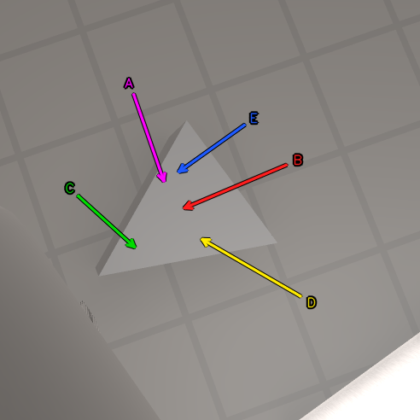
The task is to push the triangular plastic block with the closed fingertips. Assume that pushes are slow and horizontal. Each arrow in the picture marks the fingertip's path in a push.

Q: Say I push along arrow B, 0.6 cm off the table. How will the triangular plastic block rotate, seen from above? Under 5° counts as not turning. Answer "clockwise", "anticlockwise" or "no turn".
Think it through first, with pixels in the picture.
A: The push goes from (286, 164) to (184, 207).
In the picture, it goes mostly left.
The center of mass is at (177, 213). Projected to the push's height, it's at (172, 214).
The push's line passes through the center of mass.
Pushing left, through the center of mass, slides it with almost no turn.
Answer: no turn
